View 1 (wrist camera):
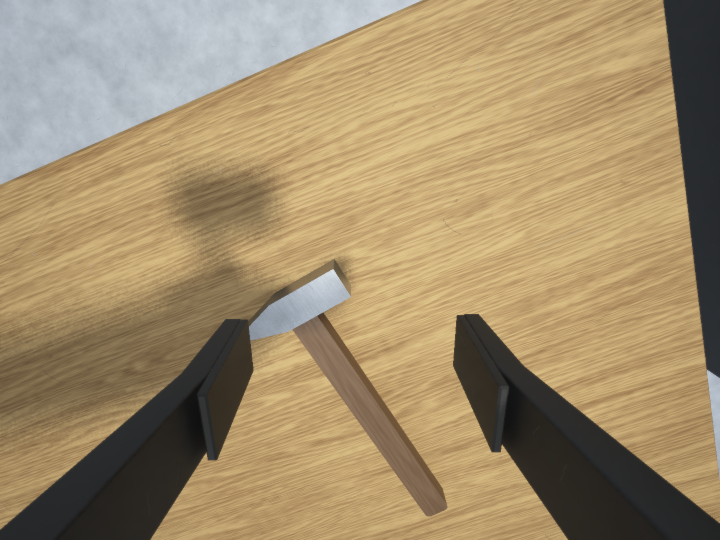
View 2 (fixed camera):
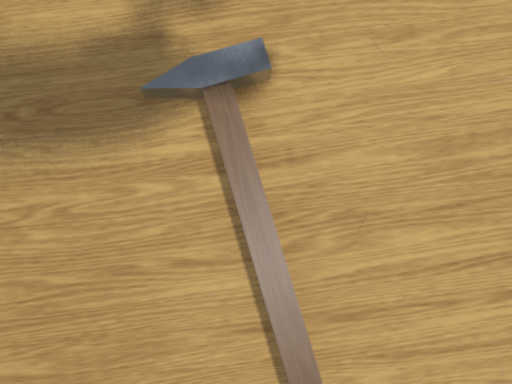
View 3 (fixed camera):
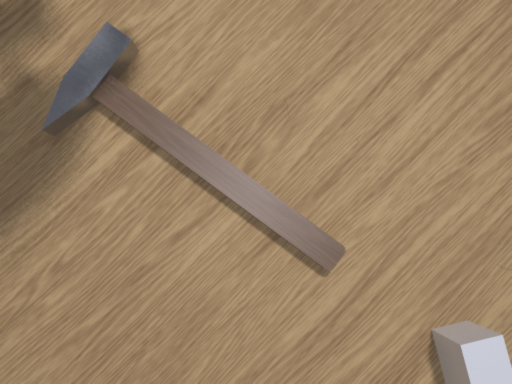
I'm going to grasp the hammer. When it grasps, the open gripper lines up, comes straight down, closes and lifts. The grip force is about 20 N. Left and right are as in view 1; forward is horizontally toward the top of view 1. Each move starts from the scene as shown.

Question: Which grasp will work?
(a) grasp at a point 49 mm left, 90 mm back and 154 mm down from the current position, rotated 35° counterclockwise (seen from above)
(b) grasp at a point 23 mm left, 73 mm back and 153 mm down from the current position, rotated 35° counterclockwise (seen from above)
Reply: (b)

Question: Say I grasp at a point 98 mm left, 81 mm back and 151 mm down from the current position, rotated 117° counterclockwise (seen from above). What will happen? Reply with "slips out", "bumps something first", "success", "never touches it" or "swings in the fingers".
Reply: never touches it

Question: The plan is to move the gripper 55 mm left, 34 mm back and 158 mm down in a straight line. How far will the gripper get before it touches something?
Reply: About 151 mm

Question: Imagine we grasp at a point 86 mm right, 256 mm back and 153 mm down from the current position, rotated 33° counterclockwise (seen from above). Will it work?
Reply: No.

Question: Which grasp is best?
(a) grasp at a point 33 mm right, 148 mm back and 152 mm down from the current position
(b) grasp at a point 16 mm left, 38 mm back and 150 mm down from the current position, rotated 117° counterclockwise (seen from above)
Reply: (b)

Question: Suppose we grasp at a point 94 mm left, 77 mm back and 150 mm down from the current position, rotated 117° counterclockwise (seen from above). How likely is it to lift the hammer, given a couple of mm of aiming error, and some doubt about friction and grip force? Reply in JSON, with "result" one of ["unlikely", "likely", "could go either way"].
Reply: {"result": "could go either way"}

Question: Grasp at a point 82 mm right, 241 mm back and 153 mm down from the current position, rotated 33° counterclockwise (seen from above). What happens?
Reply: It swings in the fingers, since they grip too far from its center of mass.
